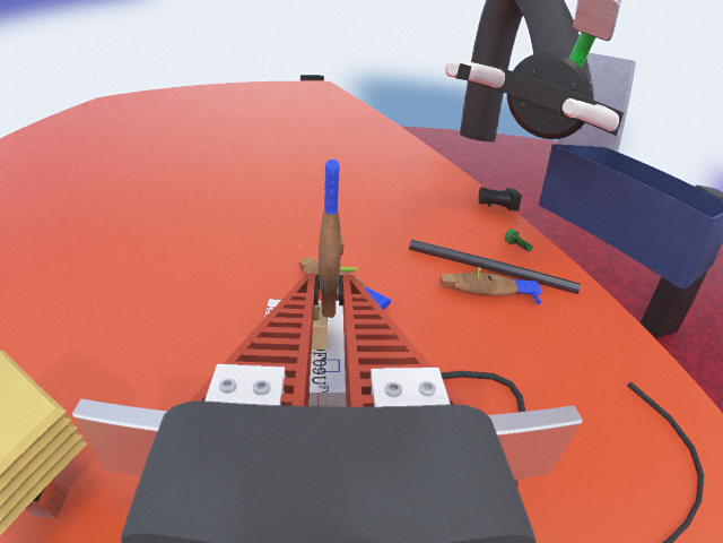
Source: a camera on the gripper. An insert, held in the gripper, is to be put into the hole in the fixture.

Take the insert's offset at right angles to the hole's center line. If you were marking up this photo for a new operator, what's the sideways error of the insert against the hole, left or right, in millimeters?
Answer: Right, 7 mm
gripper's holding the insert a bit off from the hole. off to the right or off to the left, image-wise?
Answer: to the right
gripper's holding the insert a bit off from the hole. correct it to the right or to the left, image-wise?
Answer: to the left
